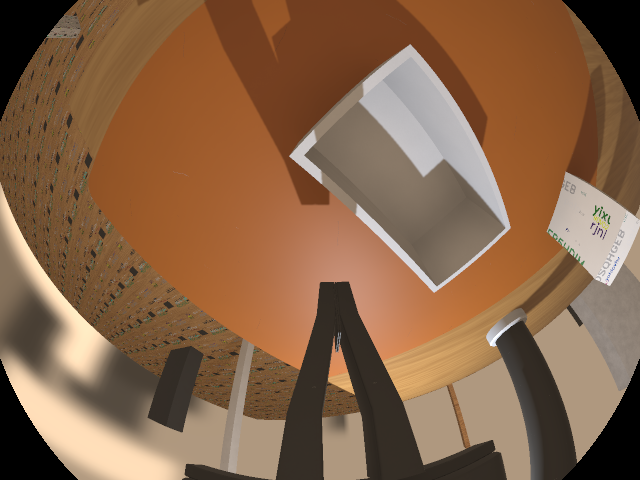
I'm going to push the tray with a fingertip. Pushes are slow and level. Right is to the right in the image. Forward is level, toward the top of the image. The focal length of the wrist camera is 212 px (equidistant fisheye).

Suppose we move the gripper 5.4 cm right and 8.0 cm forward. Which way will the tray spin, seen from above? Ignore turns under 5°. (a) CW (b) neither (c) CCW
b

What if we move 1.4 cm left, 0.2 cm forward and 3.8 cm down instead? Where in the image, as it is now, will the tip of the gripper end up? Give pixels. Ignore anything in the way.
(310, 254)

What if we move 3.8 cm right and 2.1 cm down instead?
(385, 269)
